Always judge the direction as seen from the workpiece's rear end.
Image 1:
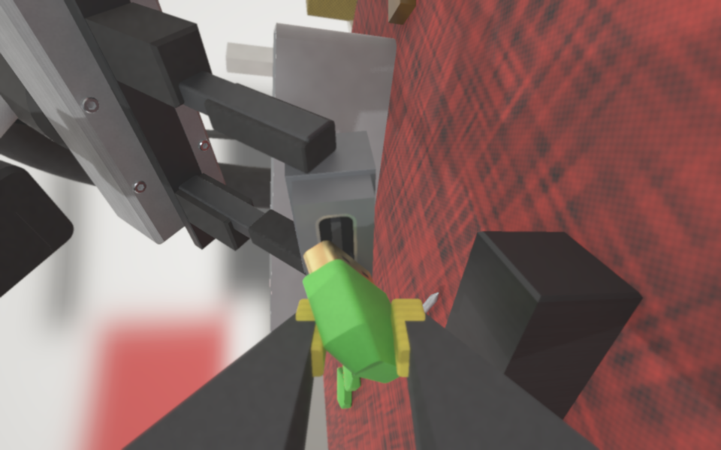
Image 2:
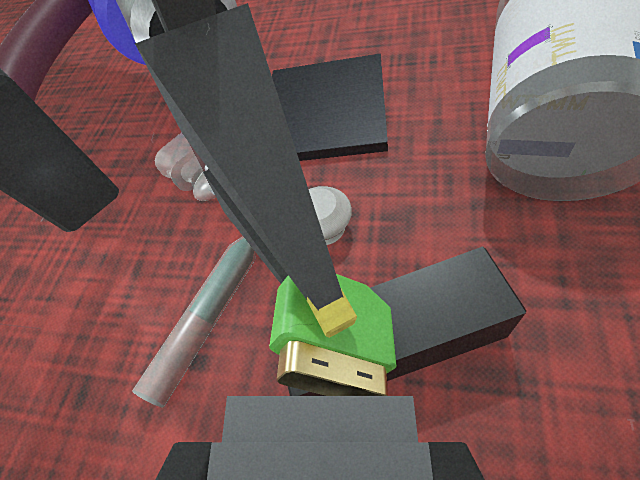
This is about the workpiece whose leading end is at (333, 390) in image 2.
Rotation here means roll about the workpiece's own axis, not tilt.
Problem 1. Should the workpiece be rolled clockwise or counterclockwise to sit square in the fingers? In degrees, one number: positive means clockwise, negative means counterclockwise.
+27

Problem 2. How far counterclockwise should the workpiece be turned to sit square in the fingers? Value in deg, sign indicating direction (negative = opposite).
-27
